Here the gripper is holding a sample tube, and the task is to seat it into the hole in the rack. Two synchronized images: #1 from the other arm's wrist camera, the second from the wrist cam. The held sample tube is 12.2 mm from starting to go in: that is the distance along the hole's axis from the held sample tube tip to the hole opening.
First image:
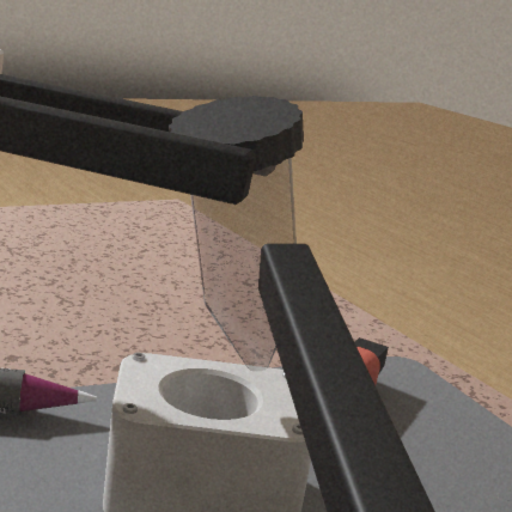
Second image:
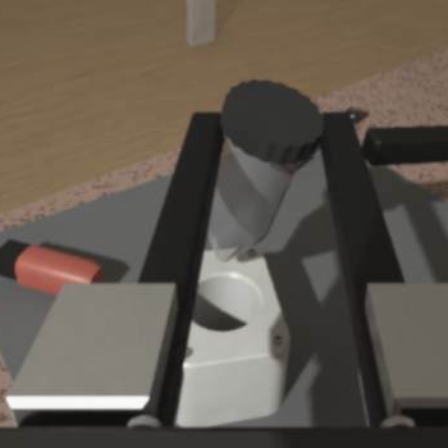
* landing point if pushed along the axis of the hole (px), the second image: (222, 277)
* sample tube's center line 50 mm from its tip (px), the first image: (243, 216)
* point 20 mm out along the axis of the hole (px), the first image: (218, 334)
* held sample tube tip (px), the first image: (257, 364)
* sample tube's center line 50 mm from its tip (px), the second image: (254, 171)
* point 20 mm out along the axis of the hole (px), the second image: (224, 262)
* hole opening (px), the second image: (223, 299)
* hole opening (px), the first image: (210, 392)

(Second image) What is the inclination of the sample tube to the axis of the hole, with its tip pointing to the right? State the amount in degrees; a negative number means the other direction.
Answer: -12

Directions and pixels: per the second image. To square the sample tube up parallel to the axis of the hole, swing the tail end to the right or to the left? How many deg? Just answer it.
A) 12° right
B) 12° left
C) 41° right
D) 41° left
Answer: B

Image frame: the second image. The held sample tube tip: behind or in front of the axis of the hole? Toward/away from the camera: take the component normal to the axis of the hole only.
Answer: behind

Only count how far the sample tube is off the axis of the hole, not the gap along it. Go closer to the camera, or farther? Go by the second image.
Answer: Closer.
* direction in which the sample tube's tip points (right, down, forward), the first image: [0.15, 0.86, 0.49]

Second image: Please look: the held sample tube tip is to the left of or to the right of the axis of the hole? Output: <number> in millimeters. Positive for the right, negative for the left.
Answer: 0
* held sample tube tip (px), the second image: (223, 255)
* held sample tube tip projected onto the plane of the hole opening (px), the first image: (252, 400)
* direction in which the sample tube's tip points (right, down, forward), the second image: [-0.27, 0.74, 0.62]

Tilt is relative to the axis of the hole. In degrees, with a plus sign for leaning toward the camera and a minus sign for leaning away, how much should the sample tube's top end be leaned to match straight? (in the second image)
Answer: -11°

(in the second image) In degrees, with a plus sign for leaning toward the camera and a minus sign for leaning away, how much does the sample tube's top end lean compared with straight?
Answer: +11°
